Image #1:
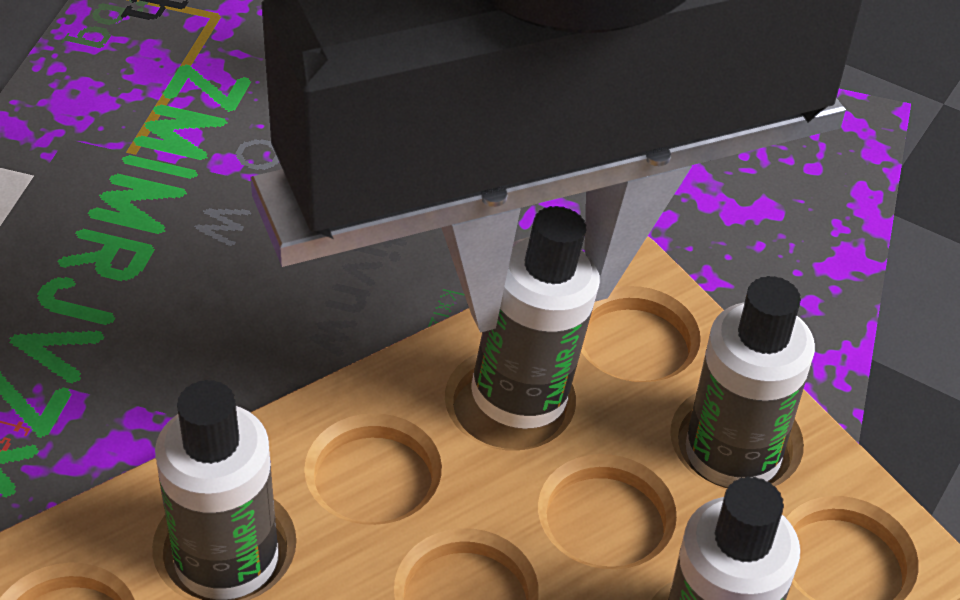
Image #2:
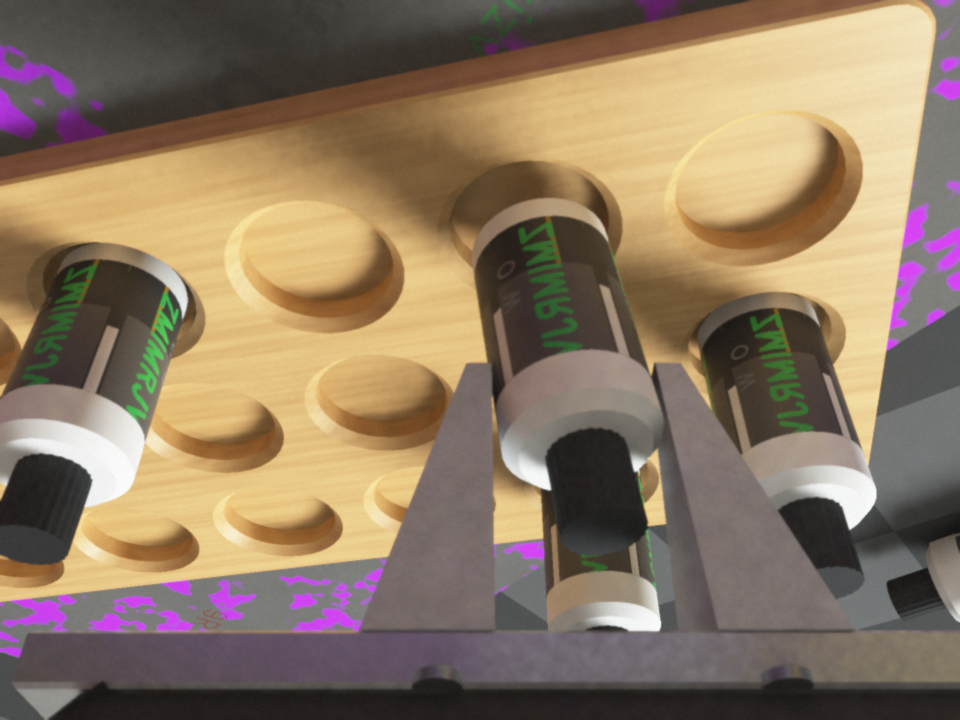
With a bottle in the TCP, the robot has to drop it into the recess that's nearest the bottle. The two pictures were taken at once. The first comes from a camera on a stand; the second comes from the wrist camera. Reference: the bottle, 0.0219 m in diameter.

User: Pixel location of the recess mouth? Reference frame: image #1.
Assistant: (510, 397)
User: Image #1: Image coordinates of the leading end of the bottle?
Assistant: (518, 396)
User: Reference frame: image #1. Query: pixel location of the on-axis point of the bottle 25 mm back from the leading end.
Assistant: (536, 321)
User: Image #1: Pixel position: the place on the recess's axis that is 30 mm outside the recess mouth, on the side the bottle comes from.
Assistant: (518, 310)
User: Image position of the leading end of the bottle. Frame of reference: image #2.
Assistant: (537, 244)
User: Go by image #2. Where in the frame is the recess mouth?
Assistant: (529, 234)
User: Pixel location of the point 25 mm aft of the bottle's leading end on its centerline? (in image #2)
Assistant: (564, 358)
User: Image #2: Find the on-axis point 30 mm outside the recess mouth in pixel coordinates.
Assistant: (537, 374)
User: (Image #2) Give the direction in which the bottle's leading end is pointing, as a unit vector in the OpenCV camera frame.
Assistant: [-0.11, -0.74, 0.66]
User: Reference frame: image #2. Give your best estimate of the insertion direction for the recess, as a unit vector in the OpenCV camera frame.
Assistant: [0.00, -0.75, 0.66]
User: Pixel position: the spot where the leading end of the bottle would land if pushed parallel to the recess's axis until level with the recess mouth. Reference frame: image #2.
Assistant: (537, 240)
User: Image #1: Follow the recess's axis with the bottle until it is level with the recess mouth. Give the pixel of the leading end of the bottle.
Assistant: (517, 399)
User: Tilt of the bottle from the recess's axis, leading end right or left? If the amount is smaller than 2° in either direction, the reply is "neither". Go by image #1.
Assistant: Left
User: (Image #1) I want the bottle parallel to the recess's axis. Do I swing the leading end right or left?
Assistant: Right
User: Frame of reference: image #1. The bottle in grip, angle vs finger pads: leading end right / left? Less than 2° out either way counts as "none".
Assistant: Left
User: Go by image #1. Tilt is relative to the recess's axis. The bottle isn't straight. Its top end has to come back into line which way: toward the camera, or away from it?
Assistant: toward
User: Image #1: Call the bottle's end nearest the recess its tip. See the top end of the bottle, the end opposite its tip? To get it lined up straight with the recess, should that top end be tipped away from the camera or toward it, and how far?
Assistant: Toward the camera, 3 degrees.
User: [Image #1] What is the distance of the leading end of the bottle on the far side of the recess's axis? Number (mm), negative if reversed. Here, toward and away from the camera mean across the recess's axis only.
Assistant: 0
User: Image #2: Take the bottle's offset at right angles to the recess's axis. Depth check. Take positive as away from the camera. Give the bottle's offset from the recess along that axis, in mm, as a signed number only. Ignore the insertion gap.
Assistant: +1
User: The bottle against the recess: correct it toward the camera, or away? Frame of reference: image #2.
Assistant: toward the camera
